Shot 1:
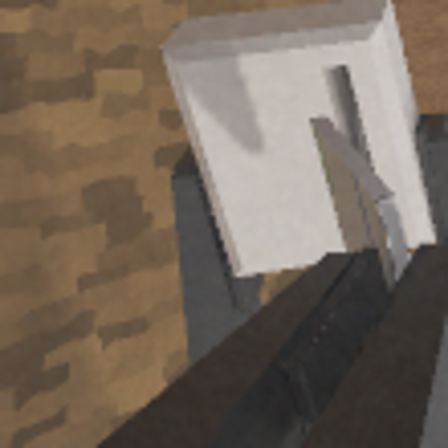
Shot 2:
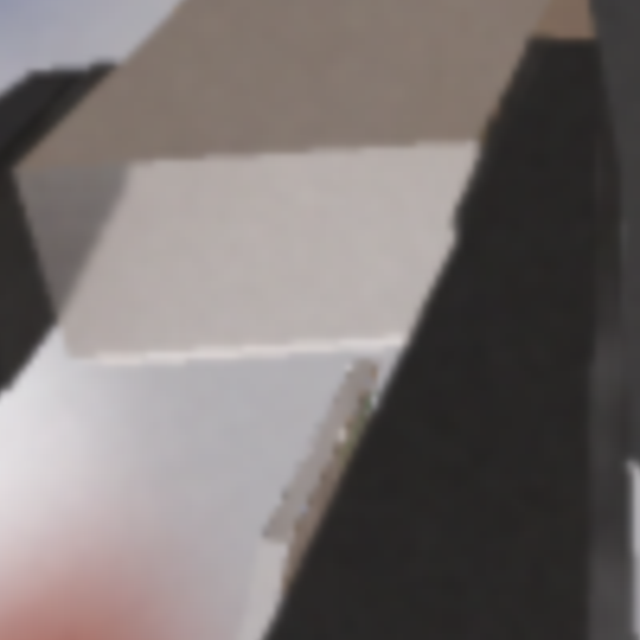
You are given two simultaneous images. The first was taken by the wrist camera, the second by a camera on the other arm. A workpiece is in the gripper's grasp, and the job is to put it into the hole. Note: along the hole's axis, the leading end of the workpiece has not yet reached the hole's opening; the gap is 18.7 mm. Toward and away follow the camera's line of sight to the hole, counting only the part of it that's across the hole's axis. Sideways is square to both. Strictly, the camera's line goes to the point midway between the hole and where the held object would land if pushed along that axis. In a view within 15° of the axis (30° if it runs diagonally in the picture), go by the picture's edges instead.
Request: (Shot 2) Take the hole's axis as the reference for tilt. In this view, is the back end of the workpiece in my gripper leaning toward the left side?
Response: Yes
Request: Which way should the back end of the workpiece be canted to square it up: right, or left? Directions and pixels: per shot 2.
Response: It should be canted right.
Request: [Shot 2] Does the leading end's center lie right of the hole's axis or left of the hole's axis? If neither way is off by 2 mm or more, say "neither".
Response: neither
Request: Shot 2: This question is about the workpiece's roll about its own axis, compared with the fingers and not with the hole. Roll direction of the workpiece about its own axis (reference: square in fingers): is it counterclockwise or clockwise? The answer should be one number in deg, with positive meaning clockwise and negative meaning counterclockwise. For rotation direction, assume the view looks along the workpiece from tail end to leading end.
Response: 0.0
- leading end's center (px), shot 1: (340, 200)
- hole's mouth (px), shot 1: (356, 148)
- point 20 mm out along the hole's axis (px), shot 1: (339, 205)
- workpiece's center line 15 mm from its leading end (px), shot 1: (370, 241)
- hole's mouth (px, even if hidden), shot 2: (277, 238)
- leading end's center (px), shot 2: (325, 441)
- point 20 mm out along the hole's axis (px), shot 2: (328, 456)
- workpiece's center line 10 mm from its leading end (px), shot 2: (304, 540)
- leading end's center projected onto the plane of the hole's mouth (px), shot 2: (277, 237)
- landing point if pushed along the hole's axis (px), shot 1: (356, 148)
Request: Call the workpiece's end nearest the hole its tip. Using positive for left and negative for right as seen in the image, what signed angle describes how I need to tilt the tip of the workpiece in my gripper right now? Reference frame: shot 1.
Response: -17.9°
